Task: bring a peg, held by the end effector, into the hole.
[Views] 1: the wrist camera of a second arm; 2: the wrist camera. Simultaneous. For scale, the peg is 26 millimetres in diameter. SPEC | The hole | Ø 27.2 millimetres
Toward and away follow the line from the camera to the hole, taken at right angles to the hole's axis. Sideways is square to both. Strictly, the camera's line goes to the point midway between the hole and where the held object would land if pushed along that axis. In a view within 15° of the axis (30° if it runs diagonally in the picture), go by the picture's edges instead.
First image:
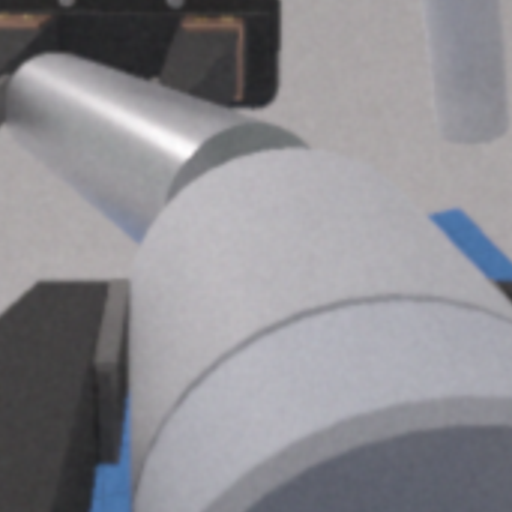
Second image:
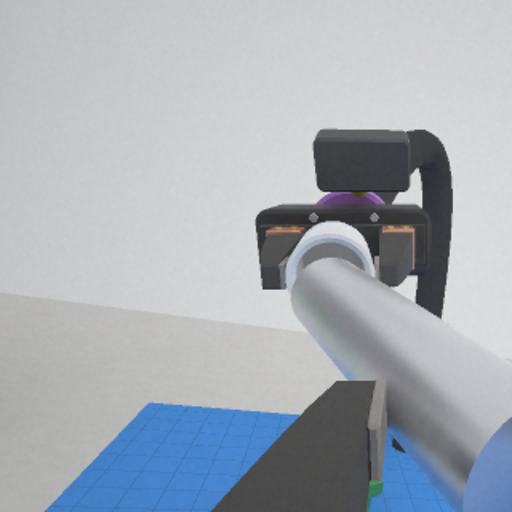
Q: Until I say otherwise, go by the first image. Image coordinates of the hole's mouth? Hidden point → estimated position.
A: (286, 299)
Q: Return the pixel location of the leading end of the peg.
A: (248, 214)
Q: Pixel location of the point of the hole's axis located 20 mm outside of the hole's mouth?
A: (258, 230)
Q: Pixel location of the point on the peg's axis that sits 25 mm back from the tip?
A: (176, 174)
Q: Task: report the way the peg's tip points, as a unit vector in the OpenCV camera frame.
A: [0.41, 0.21, -0.89]
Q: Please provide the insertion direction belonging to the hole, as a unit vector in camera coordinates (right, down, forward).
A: [0.07, 0.30, -0.95]
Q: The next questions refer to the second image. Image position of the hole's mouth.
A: (331, 277)
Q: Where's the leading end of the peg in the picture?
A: (330, 295)
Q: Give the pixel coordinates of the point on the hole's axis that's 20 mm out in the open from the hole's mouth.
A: (329, 290)
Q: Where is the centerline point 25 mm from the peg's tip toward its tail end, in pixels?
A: (358, 320)
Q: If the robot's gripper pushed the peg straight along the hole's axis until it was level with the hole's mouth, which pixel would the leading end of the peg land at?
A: (332, 278)
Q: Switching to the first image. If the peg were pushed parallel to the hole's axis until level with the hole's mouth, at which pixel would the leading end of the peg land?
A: (282, 299)
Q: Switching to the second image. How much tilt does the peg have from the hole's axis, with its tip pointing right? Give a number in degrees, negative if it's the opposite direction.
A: -20.1
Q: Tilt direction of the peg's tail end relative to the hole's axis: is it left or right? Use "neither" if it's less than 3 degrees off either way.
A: right
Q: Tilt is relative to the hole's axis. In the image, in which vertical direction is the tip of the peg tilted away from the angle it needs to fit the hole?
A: Up
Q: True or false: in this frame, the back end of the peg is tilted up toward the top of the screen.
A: False
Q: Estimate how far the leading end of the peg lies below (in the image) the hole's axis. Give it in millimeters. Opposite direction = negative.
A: 0.1
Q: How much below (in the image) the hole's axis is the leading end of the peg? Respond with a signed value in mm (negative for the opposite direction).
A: 0.1
